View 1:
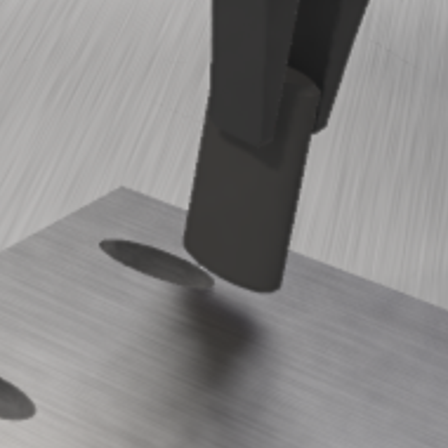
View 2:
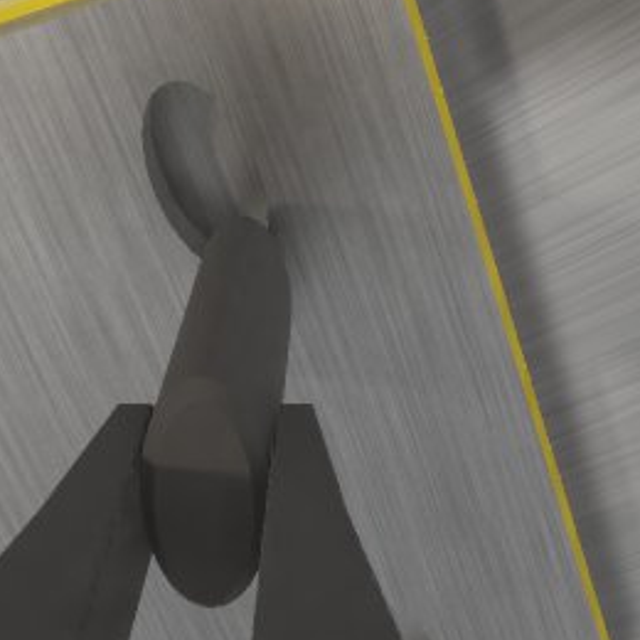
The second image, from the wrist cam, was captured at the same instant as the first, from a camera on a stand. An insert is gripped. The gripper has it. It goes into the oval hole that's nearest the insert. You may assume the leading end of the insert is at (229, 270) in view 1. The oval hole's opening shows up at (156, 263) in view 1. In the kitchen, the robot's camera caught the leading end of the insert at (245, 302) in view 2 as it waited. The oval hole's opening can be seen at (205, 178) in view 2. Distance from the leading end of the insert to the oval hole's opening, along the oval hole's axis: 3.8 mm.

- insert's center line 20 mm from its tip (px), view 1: (251, 156)
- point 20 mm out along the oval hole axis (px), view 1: (178, 152)
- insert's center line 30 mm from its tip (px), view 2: (212, 467)
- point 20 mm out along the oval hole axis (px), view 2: (183, 256)
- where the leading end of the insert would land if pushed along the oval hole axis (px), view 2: (247, 286)
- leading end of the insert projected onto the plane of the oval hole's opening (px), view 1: (224, 291)

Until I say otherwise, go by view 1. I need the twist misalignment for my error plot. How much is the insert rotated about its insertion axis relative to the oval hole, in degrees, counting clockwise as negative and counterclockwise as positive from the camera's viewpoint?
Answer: -18°

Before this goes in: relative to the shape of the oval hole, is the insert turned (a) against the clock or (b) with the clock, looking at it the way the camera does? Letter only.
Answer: b

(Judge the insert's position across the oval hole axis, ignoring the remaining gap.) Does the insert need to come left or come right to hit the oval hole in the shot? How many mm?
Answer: Left, 11.7 mm

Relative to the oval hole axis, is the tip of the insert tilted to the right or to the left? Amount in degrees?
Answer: right, 1 degree

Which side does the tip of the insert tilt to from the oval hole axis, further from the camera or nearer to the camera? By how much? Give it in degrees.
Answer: further, 1 degree

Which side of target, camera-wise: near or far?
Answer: Near.
